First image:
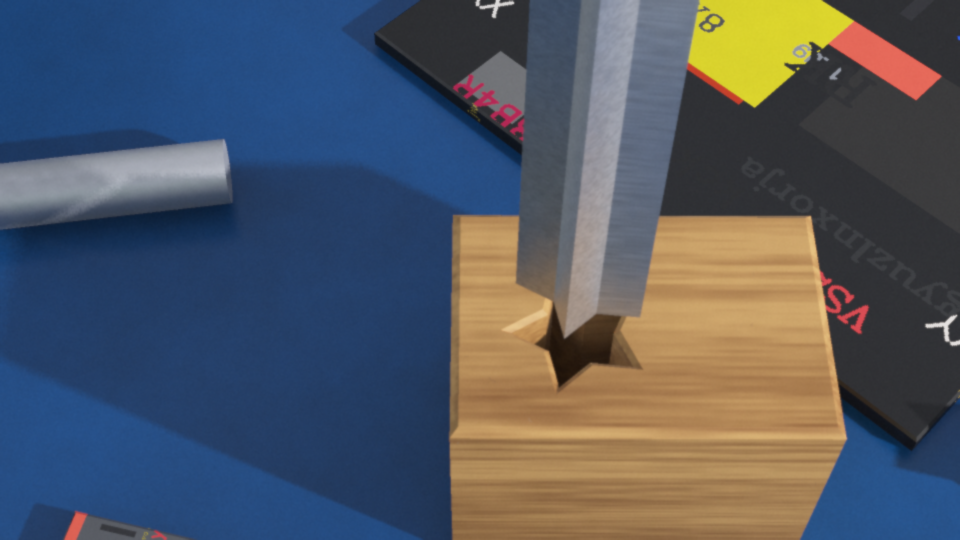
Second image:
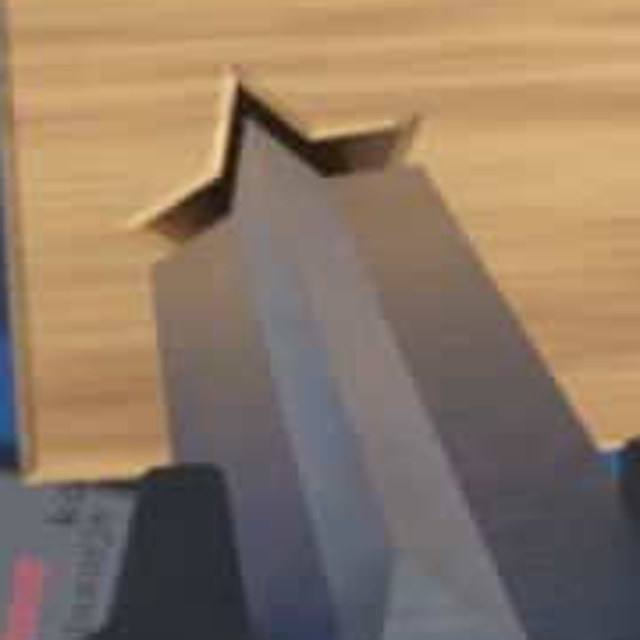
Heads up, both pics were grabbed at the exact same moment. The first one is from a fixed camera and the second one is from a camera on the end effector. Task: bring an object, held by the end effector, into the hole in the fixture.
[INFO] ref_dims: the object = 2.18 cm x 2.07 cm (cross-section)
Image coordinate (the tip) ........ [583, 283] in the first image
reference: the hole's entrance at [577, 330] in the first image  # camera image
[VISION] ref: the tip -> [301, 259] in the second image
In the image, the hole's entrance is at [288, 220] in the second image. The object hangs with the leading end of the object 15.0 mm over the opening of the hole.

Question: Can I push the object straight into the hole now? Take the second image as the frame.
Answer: Yes. It's lined up and straight, so slide it straight in.
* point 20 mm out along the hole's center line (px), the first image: [585, 266]
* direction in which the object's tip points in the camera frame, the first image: [-0.01, 0.56, 0.83]
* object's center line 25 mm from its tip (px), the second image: [327, 333]
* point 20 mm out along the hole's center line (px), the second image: [306, 271]
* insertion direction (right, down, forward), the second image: [-0.07, -0.27, 0.96]
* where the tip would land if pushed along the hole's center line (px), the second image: [288, 221]
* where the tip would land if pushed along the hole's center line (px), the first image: [577, 330]
